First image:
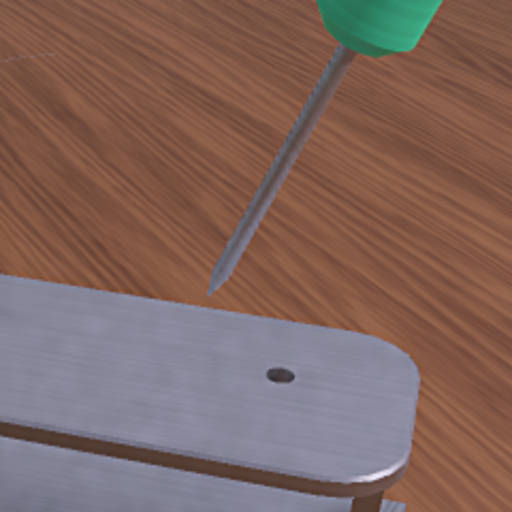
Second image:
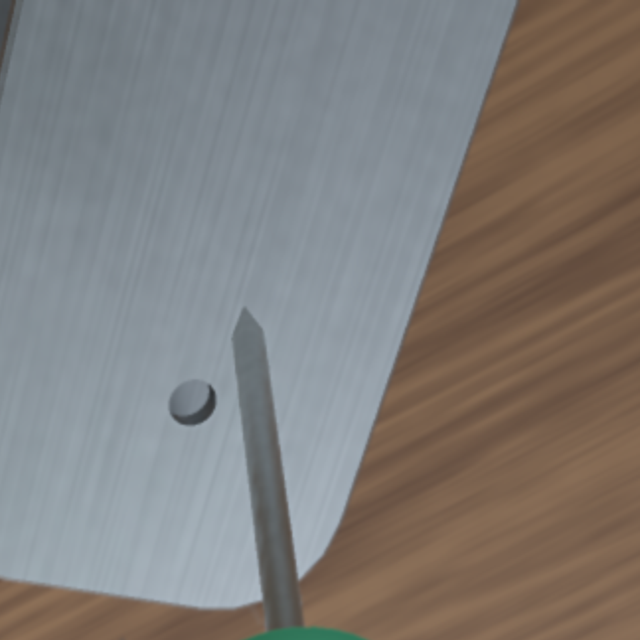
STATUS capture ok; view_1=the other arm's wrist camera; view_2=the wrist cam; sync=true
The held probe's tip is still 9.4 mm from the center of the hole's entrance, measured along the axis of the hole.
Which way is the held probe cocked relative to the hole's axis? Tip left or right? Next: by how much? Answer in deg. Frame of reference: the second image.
6° right
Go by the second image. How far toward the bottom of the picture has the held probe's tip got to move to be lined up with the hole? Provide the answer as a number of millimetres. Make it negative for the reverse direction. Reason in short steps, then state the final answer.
Tip at (244,309), hole at (192,402)
Gap along the axis ≈ 9.4 mm
Pushed straight in, it lands at (210,274)
Its miss has a component of 129.4 px toward the top of the picture
Scale that way ≈ 14.38 px/mm
Offset = 129.4 / 14.38 = 9.0 mm
Final answer: +9.0
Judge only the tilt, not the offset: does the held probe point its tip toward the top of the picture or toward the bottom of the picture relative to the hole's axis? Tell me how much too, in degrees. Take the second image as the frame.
20° up
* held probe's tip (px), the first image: (208,294)
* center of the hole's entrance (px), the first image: (280,375)
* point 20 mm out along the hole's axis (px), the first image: (302,212)
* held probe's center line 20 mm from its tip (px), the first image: (292,145)
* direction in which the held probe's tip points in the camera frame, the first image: [-0.37, 0.67, 0.64]
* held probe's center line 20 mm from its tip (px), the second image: (270,515)
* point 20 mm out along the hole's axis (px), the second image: (265,500)
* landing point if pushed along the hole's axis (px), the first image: (201,368)
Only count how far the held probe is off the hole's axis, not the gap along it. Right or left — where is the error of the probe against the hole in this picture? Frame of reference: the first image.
Left
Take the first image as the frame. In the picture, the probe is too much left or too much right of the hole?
Too much left
